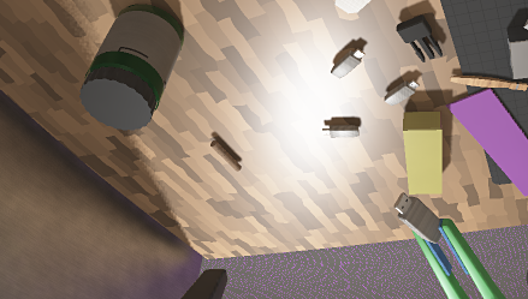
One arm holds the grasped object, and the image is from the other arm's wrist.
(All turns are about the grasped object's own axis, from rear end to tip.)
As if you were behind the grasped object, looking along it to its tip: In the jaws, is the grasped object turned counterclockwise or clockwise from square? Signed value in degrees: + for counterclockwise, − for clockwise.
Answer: 25
